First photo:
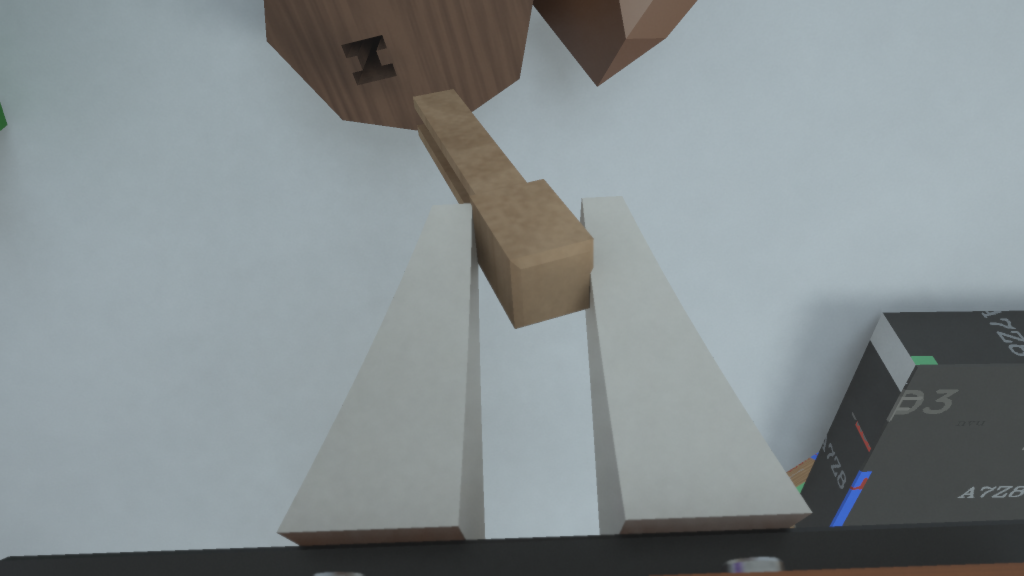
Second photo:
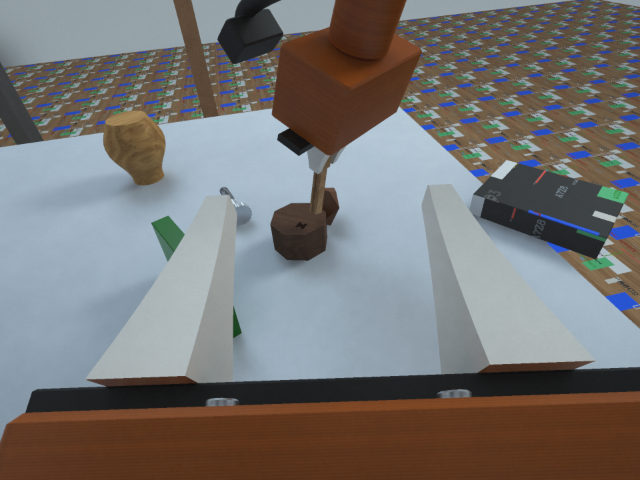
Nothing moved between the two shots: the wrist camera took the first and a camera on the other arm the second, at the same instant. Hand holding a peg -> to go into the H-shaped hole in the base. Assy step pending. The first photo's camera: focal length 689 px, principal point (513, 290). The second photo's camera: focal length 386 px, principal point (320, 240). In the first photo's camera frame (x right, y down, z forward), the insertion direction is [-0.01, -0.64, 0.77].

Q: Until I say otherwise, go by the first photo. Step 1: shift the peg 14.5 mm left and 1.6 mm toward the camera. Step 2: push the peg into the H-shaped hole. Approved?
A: Not yet. Tilt the peg's rear end 16.8° left and 9.5° away from the camera, pivoting on its leading end. Turn it 10.4° counterclockwise, as seen from its rear end. Then make that move, and slide it straight in.
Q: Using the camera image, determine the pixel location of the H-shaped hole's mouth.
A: (369, 60)
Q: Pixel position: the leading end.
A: (435, 112)
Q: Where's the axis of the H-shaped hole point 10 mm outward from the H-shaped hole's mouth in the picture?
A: (361, 81)
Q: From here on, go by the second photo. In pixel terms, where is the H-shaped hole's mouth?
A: (301, 225)
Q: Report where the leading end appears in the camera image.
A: (315, 212)
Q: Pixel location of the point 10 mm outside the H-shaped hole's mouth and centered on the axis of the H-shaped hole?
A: (300, 216)
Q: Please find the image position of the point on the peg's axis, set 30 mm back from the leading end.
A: (319, 179)
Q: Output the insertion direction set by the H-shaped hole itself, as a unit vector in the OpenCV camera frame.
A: [0.06, 0.77, 0.64]
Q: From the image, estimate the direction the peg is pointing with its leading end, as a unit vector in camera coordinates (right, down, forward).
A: [-0.12, 0.91, 0.40]
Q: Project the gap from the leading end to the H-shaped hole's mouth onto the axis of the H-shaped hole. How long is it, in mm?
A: 9.6 mm
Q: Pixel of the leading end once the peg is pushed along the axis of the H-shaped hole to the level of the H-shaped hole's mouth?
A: (316, 221)
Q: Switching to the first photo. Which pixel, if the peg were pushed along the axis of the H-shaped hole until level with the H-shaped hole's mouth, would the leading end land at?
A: (439, 91)
